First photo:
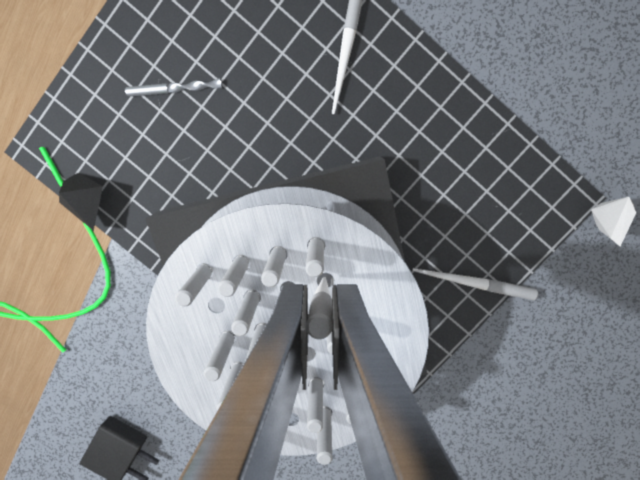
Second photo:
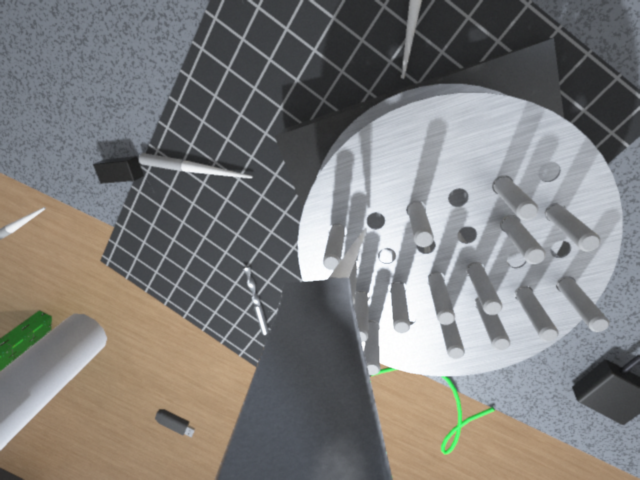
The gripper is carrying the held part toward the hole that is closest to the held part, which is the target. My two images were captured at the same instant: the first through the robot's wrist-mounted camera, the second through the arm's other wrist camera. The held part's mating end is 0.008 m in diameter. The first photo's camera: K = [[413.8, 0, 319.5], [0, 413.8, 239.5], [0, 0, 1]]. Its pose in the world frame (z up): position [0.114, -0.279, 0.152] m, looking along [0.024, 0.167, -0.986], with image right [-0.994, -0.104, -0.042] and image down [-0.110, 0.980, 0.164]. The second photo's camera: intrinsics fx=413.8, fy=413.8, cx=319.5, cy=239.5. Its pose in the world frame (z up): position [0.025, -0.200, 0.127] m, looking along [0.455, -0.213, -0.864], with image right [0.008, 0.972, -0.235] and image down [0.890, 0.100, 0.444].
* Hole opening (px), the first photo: [325, 280]
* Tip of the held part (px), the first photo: [324, 278]
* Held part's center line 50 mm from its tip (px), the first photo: [322, 298]
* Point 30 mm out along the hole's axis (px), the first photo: [325, 304]
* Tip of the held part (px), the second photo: [366, 228]
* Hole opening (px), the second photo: [375, 221]
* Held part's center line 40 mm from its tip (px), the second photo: [344, 267]
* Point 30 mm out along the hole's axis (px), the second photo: [376, 245]
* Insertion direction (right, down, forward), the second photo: [0.11, -0.41, 0.90]
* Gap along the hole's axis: 0.0082 m
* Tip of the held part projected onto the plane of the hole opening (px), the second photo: [366, 222]
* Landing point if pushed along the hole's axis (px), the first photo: [324, 272]
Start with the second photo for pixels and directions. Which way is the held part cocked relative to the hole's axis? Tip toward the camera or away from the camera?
Toward
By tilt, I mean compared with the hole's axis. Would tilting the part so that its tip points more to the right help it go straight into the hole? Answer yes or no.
no
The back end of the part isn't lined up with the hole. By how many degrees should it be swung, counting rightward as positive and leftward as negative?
+12°
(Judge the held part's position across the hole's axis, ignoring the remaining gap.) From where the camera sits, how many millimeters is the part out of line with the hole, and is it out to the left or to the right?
4.9 mm, to the left
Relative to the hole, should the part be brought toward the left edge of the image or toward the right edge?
It should be brought toward the right edge.
